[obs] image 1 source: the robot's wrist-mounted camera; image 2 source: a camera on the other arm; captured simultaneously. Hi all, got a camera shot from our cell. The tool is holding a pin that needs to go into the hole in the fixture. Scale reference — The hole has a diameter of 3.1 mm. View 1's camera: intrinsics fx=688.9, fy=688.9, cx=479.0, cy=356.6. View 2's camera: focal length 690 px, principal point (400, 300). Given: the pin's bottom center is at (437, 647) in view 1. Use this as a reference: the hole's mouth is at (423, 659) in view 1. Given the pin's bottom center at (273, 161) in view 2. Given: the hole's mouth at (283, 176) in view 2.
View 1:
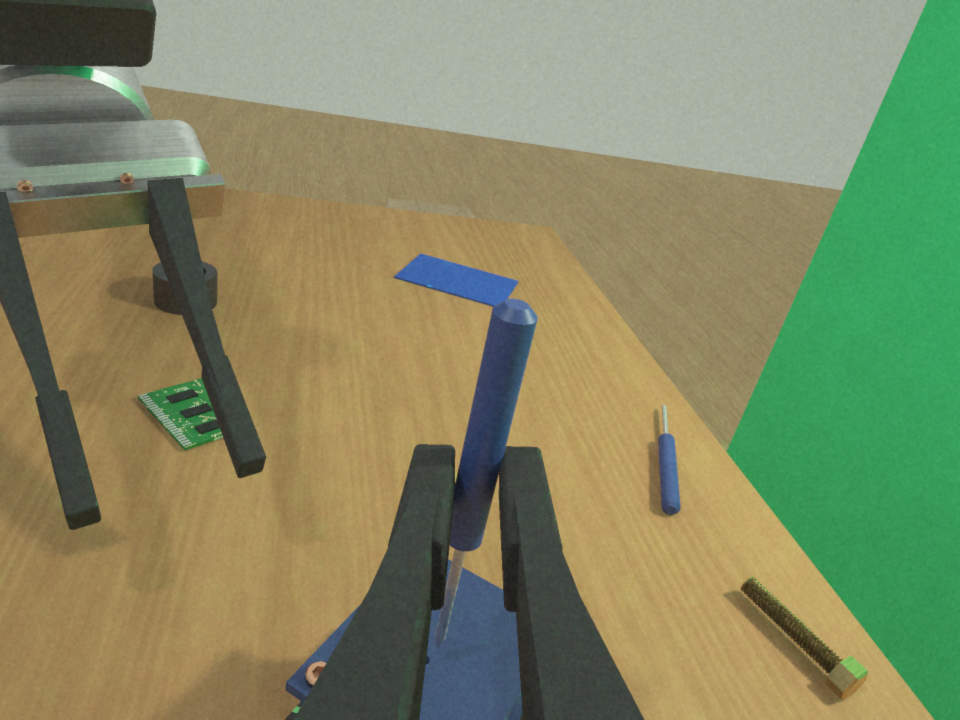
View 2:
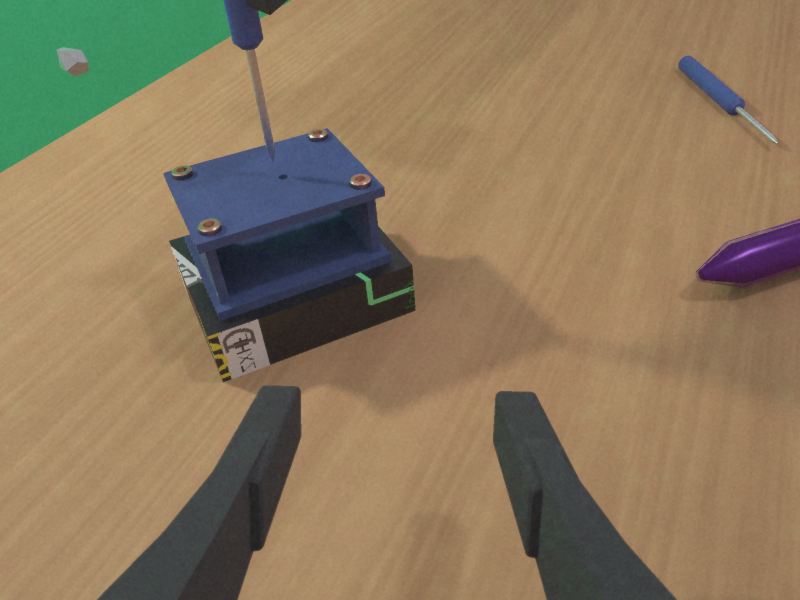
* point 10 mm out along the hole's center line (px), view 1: (429, 633)
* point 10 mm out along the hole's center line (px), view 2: (277, 148)
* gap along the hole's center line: 4.9 mm
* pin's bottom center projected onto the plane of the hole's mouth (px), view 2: (276, 175)
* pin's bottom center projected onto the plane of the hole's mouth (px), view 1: (434, 660)
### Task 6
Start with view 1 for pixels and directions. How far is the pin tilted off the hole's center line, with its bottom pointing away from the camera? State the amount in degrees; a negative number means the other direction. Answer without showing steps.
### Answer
0
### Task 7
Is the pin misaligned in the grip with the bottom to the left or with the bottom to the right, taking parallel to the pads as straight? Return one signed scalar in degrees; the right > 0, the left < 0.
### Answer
-9
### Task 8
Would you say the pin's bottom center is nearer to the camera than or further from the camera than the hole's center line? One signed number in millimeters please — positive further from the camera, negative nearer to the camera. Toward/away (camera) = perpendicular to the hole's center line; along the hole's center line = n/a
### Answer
+0.6
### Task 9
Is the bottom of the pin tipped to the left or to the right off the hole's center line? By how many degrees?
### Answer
0°
